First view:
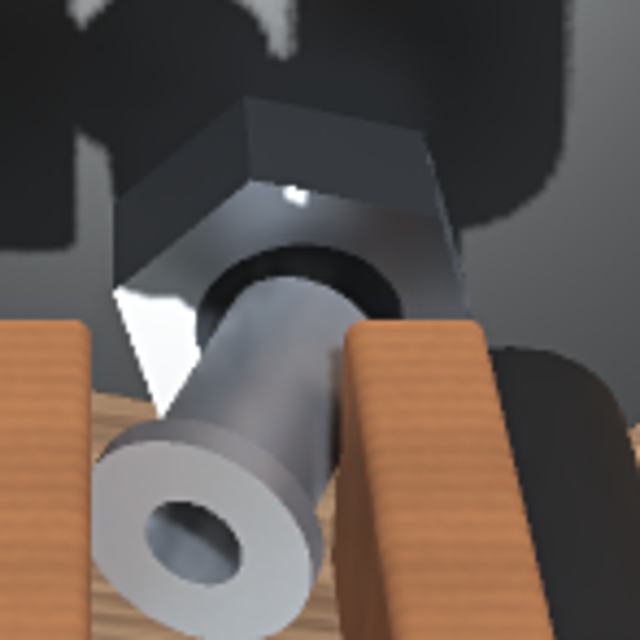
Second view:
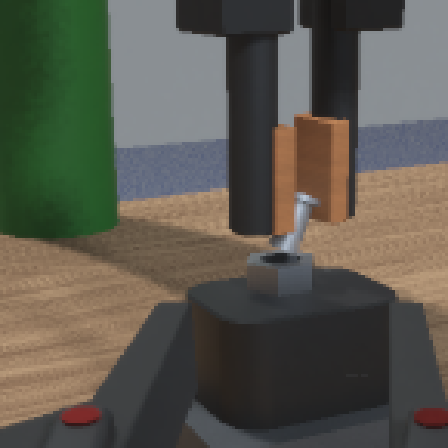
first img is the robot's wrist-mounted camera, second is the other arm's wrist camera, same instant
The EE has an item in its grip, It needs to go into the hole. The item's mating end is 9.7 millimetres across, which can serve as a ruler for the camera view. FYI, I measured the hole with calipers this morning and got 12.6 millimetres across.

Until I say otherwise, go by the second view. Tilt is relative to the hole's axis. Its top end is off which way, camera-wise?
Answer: Away from the camera.
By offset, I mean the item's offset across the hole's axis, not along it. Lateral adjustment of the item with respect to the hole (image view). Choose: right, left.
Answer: Left
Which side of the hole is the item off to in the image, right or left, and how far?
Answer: Right, 1 mm
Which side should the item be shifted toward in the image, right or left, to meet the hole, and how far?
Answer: Left, 1 mm
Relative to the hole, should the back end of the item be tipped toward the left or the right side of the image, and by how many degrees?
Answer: Toward the left side, 19 degrees
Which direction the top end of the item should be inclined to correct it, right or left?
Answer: It should be inclined to the left.
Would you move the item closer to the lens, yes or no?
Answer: No
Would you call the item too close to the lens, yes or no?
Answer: Yes
